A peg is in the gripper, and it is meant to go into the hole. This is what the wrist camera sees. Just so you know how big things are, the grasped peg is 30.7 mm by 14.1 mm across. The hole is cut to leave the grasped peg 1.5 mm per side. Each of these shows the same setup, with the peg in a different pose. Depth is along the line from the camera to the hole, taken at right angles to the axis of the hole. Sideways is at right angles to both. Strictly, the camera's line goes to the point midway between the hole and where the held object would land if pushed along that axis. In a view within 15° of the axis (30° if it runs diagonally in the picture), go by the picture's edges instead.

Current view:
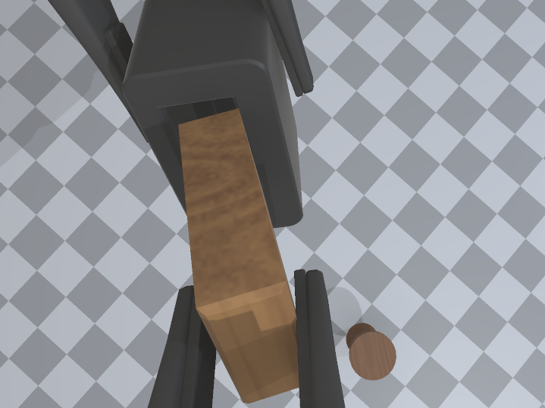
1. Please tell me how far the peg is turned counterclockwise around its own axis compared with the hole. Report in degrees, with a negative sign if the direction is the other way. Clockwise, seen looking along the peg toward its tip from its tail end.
0
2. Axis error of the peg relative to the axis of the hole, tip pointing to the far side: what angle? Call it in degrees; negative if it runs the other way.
12
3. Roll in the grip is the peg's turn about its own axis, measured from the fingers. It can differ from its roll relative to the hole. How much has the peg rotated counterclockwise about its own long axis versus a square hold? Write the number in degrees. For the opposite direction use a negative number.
1

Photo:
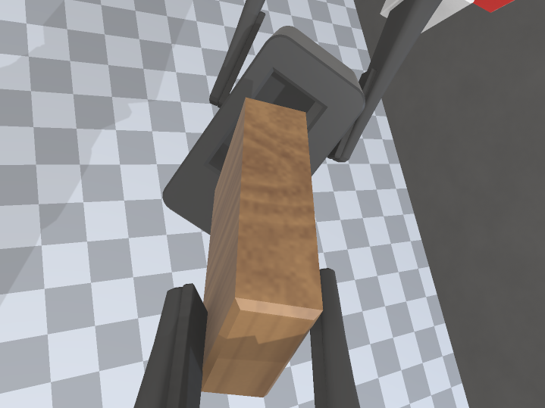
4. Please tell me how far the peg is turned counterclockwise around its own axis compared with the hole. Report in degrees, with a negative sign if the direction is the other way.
17
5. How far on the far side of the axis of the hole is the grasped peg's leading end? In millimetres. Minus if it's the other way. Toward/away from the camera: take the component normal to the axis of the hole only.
-2.7
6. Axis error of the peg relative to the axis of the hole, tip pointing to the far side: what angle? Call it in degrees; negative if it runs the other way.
-21
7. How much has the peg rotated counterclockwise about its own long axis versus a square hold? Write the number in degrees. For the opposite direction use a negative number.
-27

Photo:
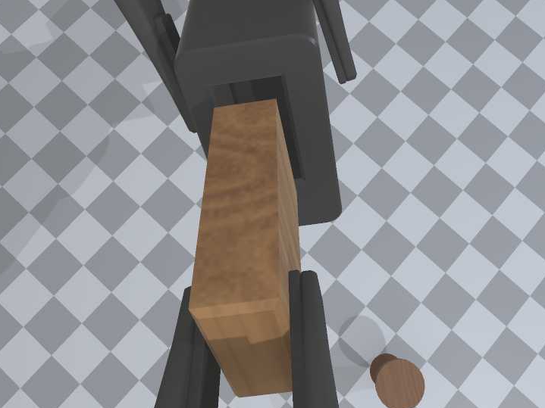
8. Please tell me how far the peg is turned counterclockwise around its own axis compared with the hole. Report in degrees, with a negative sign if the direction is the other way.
0
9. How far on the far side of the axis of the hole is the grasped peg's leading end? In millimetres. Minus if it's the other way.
0.0
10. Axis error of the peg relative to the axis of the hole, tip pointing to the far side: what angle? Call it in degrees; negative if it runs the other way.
0
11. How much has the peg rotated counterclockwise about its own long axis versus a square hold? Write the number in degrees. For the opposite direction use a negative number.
0

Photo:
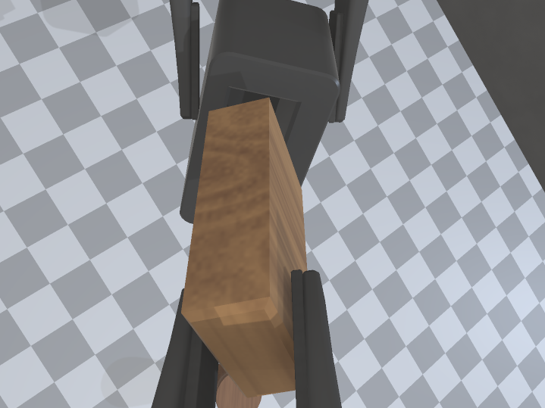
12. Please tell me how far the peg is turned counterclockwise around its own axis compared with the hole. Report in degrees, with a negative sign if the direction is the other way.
30
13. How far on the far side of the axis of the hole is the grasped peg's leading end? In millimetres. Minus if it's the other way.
-8.6
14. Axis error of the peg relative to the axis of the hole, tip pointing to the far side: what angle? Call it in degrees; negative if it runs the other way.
0
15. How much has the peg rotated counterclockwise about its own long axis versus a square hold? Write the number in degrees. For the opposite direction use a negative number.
5

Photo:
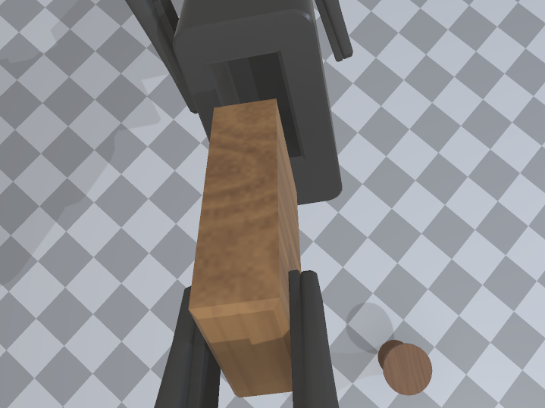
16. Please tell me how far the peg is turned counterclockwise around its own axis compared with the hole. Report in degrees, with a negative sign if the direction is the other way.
-2
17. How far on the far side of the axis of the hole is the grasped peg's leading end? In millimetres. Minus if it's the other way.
2.4
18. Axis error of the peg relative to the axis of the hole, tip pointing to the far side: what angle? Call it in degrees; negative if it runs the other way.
0
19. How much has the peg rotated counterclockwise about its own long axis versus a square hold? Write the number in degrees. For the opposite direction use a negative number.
0

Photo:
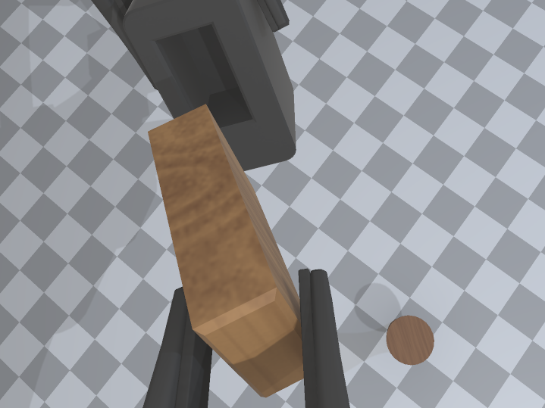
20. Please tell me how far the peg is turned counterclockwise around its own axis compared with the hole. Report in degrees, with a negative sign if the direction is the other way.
1
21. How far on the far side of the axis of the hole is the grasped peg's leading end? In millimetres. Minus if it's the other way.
-1.6
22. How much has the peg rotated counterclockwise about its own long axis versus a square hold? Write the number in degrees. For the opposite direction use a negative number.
9

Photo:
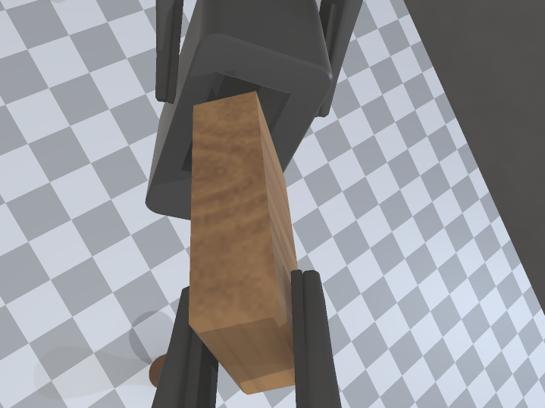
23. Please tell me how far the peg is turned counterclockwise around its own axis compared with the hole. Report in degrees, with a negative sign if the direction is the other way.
34
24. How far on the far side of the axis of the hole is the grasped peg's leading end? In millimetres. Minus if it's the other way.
-4.0
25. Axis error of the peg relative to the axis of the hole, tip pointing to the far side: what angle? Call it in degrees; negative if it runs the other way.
-2
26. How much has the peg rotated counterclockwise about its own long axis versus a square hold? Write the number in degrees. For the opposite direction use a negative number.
3

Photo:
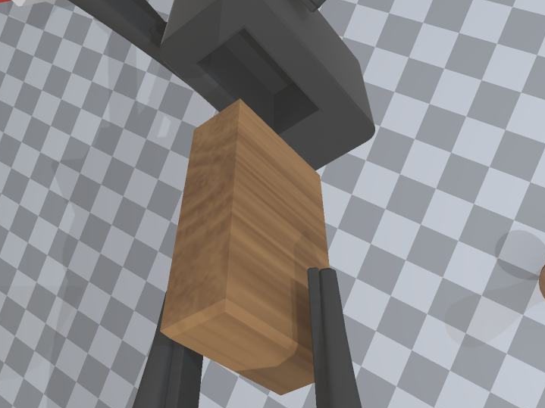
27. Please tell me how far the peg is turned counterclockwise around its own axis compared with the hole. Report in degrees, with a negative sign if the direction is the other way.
0
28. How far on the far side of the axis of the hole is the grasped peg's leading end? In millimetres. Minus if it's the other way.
0.3
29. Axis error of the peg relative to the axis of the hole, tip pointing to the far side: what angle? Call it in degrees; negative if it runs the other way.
0
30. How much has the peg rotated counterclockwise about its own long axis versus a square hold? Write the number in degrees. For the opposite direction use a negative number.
29
